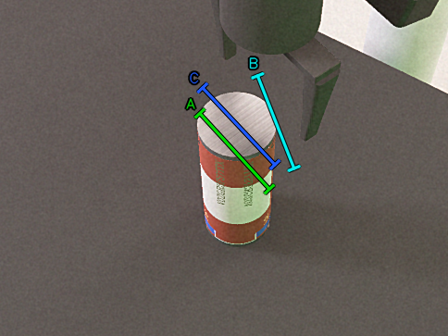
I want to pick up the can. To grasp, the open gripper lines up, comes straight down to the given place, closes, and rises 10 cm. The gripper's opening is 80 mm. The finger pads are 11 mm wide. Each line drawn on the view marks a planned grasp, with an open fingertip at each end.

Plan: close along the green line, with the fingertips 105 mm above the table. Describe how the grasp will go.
It's held firmly, and lifts cleanly.
